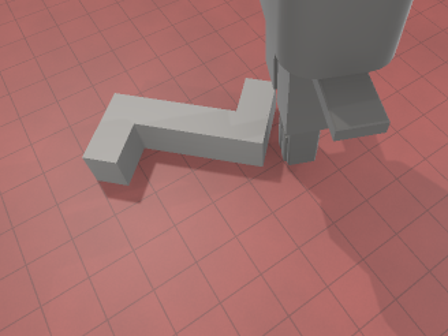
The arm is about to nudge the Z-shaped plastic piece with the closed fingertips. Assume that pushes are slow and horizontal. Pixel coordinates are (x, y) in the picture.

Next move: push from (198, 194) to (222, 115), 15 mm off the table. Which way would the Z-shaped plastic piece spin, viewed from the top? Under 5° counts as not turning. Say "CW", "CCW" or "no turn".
CCW

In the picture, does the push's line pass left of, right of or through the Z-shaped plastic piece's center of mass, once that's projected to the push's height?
Right of it

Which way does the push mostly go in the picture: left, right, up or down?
up
